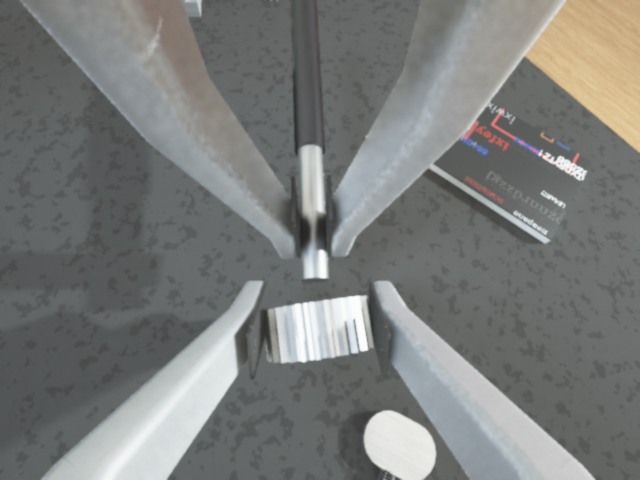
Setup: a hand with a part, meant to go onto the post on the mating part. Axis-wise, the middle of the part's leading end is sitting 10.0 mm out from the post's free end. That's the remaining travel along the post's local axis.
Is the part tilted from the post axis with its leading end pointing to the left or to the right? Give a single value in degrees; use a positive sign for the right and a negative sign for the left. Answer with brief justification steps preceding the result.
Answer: Leading end at [316, 303]
10 mm back along its center line: [319, 328]
If it were straight, that would be at [317, 328]
The difference has a component of 2.4 px to the right
At about 2.48 px/mm, that's 2.4 / 2.48 = 1.0 mm
Its rear end leans asin(1.0 / 10) = 6° that way, so its leading end points to the left
So: -6
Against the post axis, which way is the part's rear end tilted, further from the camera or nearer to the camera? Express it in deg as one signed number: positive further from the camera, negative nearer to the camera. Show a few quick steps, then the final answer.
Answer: If it were straight, the part would be seen about 83° from end-on
It's seen about 88° from end-on
Its rear end leans 88 - 83 = 5° further from the camera, so its leading end points nearer to the camera
So: 5
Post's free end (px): [315, 280]
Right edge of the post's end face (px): [328, 279]
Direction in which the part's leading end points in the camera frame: [-0.14, -0.97, 0.21]
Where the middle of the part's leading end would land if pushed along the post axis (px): [315, 279]
